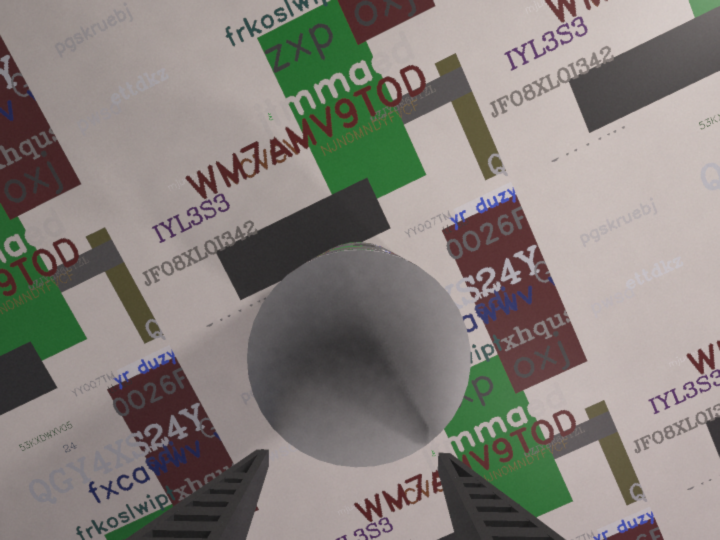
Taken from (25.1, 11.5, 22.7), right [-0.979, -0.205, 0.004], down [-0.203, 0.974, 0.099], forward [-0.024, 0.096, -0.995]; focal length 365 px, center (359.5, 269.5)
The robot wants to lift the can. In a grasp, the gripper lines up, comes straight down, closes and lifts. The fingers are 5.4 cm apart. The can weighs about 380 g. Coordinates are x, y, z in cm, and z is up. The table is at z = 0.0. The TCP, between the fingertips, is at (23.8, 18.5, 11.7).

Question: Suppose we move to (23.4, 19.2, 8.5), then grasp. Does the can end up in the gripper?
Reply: No.
